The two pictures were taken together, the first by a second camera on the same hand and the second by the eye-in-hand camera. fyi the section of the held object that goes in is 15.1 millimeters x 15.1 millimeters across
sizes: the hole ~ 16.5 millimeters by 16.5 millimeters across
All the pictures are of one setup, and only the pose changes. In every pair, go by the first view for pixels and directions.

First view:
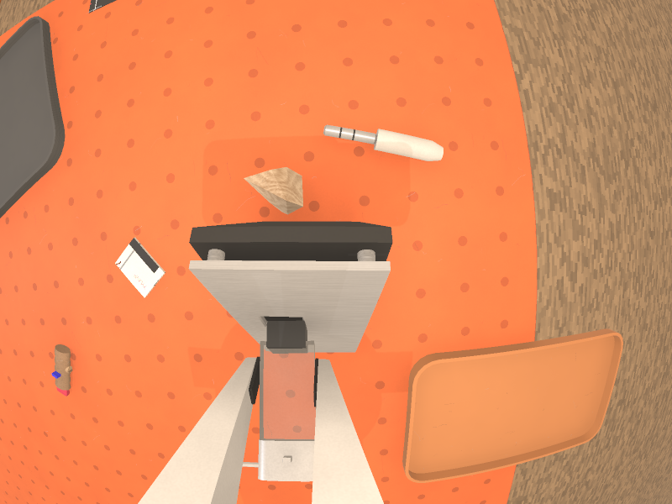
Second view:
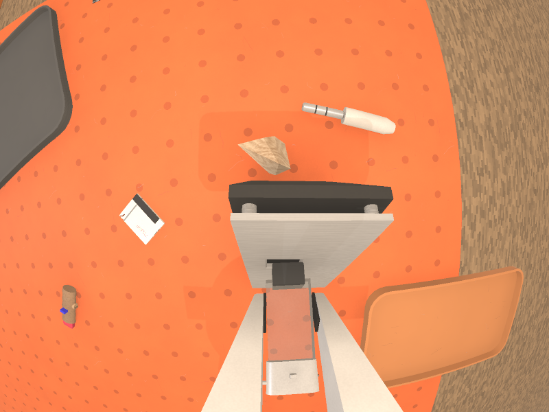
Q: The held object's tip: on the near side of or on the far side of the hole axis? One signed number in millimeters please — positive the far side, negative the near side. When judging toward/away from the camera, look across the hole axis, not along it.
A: +2

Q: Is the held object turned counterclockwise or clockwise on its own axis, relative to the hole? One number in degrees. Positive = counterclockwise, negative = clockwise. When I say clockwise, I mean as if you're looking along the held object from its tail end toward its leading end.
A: 0
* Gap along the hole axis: 0 mm

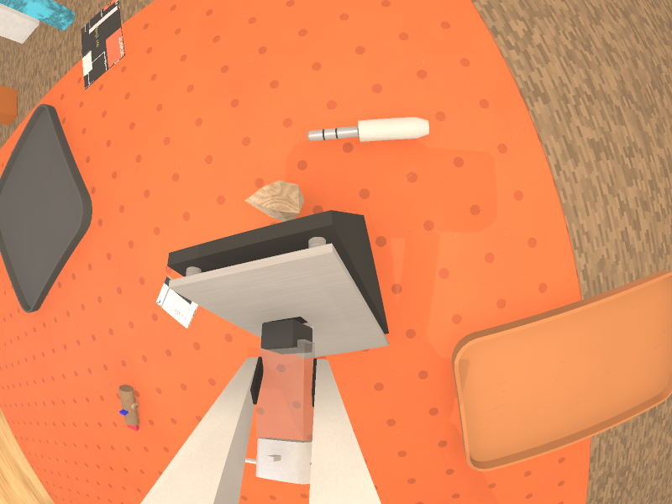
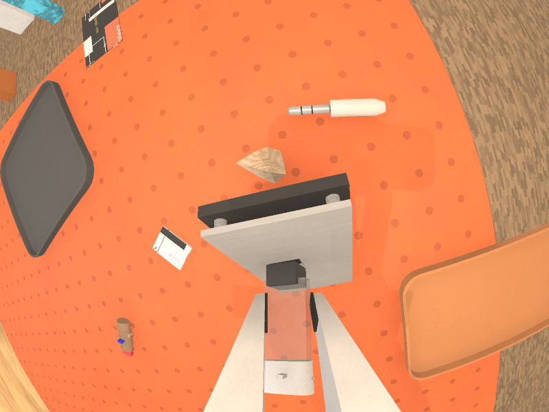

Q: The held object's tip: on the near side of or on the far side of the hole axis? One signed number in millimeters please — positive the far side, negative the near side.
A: -3

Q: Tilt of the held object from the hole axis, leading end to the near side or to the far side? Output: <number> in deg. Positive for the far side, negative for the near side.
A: -2

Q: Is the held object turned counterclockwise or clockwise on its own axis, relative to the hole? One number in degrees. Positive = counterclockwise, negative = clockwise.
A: +10
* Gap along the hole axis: 1 mm

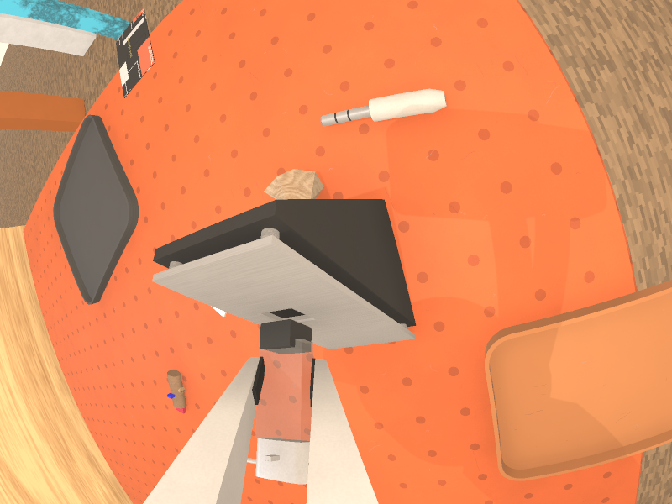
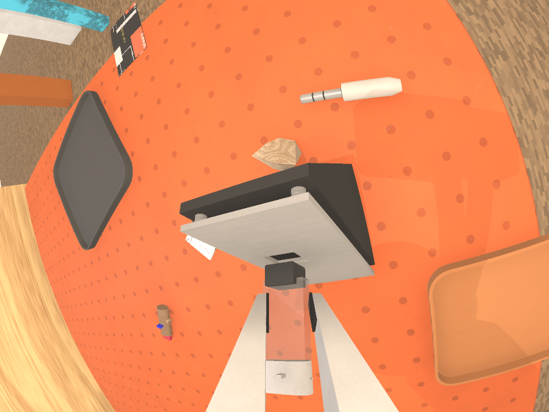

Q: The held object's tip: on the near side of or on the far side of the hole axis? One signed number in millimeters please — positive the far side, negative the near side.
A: 0

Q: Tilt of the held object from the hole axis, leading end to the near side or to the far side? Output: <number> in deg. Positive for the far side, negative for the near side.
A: 0

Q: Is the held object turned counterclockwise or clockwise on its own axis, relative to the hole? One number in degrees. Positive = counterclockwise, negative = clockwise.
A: 0
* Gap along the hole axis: 4 mm

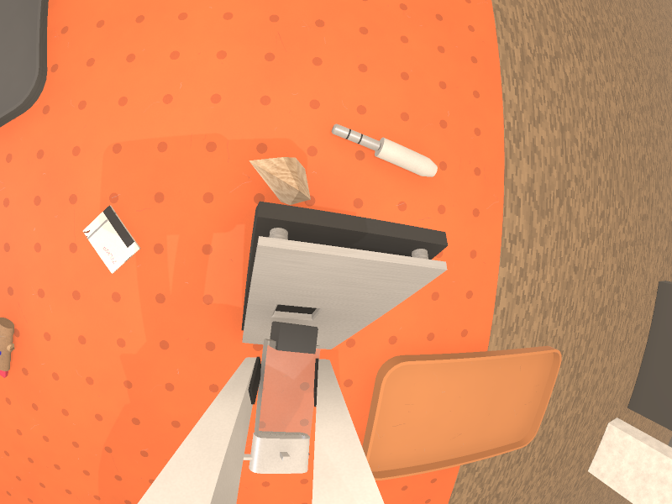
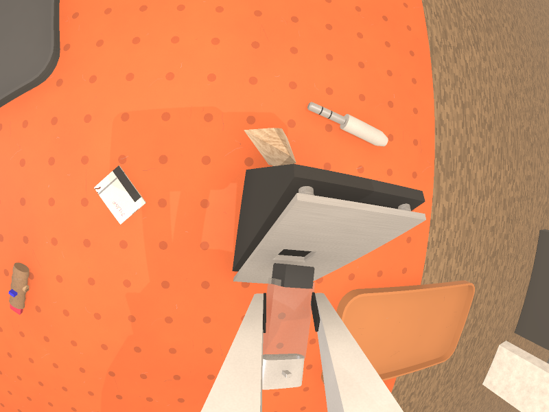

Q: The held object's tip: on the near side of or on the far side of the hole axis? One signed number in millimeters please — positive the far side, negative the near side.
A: +2

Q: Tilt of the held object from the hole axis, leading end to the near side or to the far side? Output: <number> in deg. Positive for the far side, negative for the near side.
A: -15

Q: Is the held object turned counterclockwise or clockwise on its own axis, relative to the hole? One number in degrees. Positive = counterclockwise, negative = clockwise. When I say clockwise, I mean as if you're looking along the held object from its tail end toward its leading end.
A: -7
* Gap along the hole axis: 4 mm

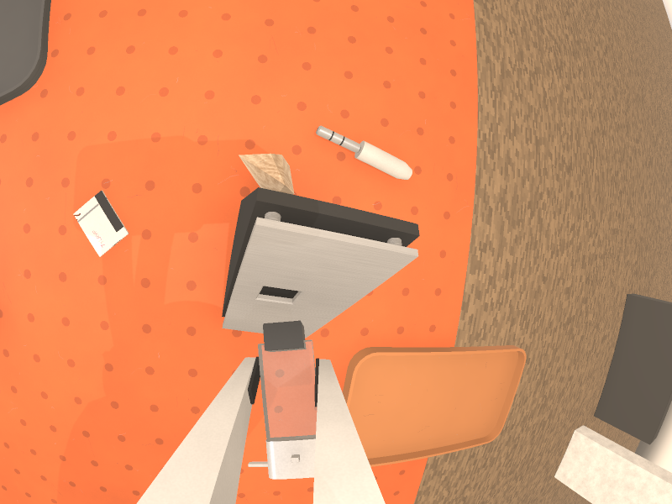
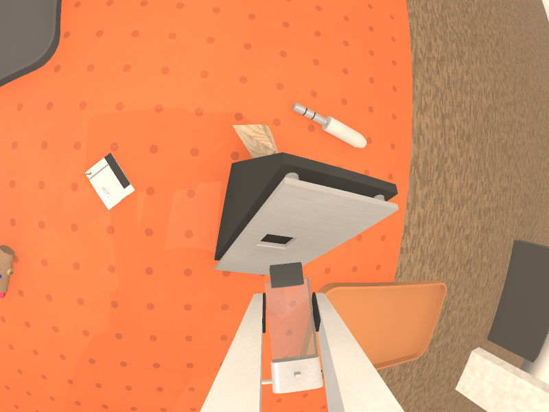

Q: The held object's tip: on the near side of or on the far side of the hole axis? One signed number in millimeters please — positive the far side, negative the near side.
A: -4

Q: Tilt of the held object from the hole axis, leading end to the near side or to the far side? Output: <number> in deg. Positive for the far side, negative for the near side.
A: -8

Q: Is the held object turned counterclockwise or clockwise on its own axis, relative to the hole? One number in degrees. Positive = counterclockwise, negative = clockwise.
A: +21
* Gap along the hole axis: 14 mm
